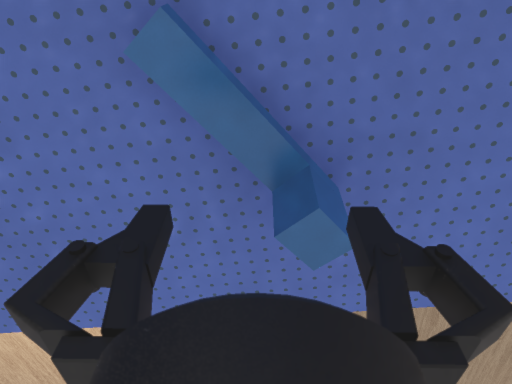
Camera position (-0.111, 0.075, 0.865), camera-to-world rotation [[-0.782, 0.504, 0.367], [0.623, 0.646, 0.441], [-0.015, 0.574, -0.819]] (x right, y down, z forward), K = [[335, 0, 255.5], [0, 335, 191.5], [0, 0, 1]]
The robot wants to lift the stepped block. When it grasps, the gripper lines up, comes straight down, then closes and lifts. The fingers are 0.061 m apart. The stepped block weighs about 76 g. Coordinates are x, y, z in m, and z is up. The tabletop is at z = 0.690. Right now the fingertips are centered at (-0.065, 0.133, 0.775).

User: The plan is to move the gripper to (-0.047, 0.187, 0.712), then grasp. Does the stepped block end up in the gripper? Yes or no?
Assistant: No

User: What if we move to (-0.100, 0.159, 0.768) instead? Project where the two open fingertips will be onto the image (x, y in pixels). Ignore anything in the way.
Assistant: (296, 202) and (466, 204)

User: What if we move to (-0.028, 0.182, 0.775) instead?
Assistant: (195, 323) and (330, 325)

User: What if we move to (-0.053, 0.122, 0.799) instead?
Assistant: (97, 265) and (310, 267)

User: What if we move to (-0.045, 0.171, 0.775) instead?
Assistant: (205, 295) and (351, 297)
